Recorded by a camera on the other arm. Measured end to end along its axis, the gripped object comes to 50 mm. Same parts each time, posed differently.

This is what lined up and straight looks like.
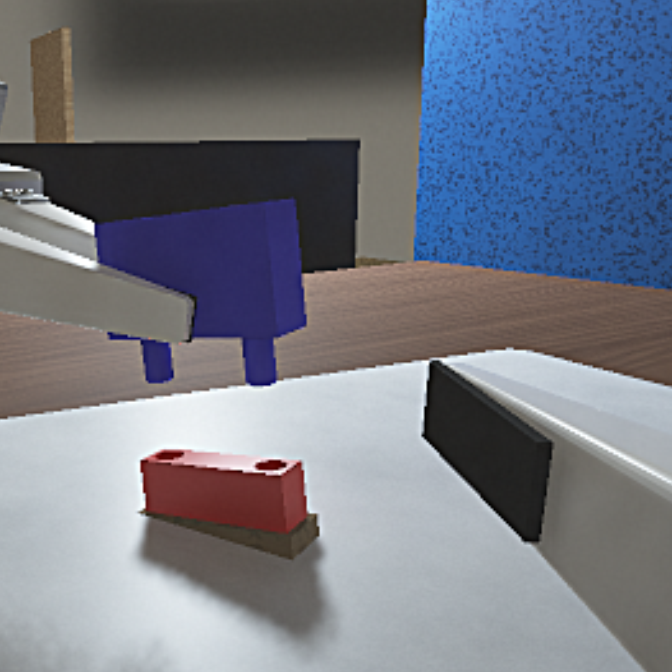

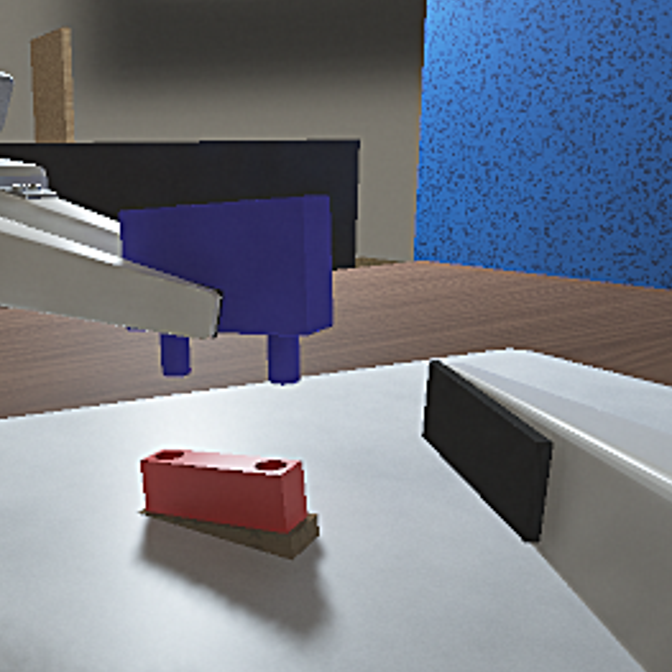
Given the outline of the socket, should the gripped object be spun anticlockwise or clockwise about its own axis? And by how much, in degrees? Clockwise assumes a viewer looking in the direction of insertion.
Clockwise, 1.6°
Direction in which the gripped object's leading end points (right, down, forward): [0.07, 0.99, 0.14]

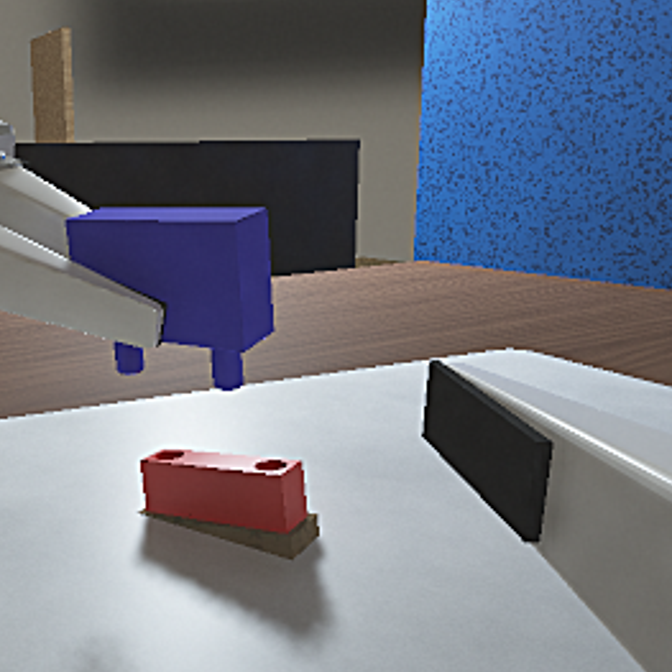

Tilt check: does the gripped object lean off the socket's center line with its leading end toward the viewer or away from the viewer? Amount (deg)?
Away, 10.0°

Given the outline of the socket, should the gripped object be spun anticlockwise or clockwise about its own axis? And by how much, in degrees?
0.0°
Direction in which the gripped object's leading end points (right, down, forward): [0.11, 0.94, 0.31]

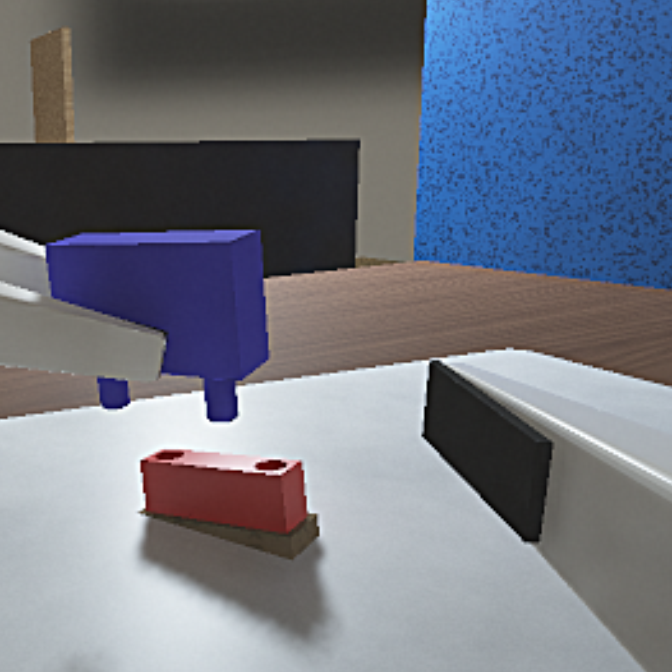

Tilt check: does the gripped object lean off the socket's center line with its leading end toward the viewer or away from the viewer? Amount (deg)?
Away, 7.2°

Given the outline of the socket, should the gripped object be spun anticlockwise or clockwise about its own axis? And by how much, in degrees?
Clockwise, 3.9°
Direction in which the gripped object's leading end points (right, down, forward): [0.12, 0.96, 0.26]

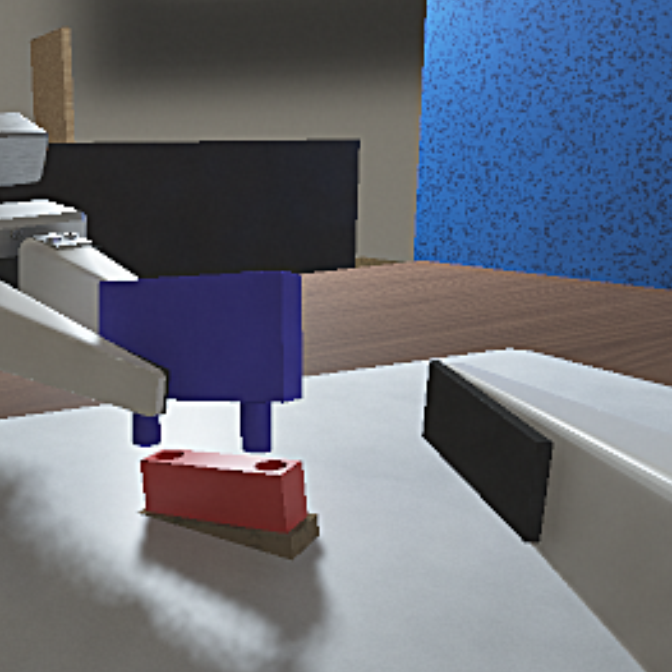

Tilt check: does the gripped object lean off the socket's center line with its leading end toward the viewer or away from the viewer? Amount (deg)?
Toward, 9.2°

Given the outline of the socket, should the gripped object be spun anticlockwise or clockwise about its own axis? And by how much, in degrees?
Clockwise, 9.1°
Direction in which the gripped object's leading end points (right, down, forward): [0.01, 1.00, -0.01]

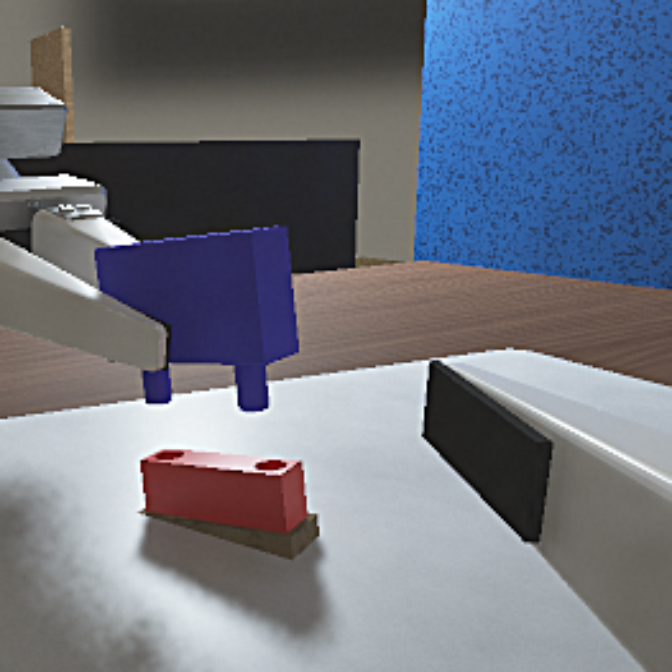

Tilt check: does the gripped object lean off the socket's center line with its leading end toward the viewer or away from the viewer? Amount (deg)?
Toward, 0.6°

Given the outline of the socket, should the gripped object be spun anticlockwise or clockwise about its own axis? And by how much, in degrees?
Anticlockwise, 4.7°
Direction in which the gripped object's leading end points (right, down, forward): [0.13, 0.98, 0.13]

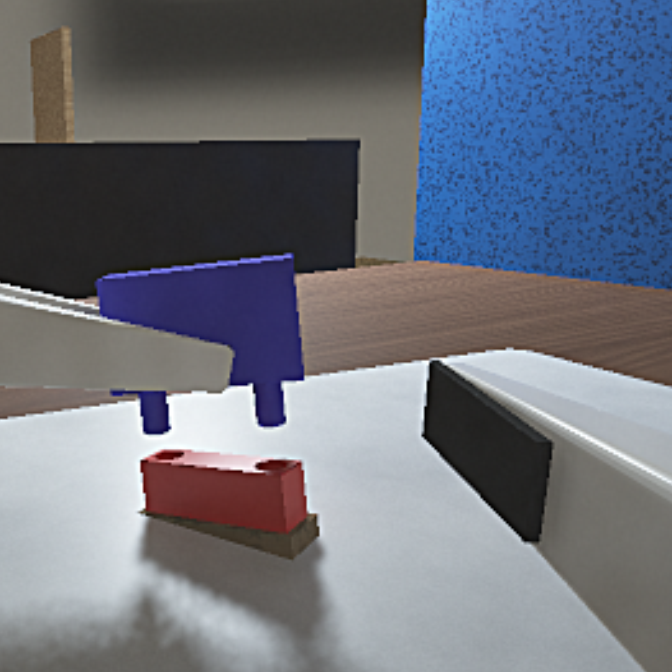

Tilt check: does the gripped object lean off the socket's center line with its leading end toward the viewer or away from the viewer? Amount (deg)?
0.0°

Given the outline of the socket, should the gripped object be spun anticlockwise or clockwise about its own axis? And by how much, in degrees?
Clockwise, 26.3°
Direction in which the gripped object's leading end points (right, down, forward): [0.12, 0.98, 0.14]

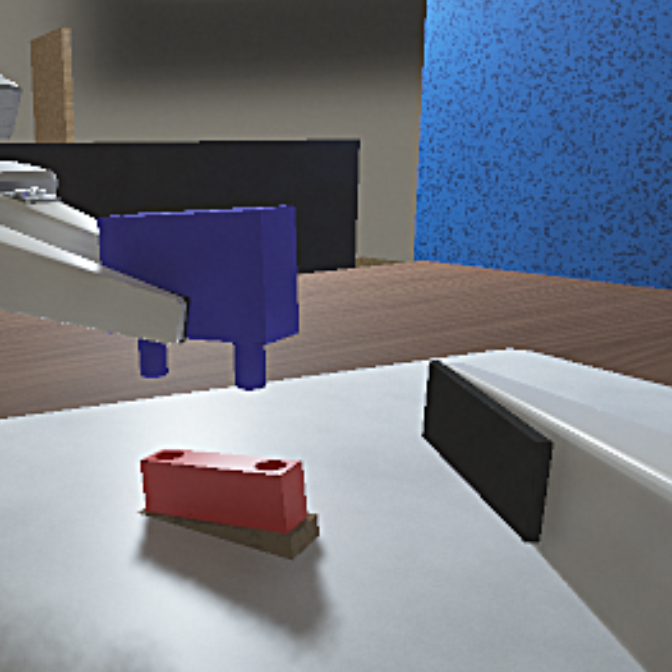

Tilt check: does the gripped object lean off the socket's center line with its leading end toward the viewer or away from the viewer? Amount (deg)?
Away, 1.7°

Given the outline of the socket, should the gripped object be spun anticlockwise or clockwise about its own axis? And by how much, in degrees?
Anticlockwise, 3.5°
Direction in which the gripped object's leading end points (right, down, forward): [0.07, 0.98, 0.18]
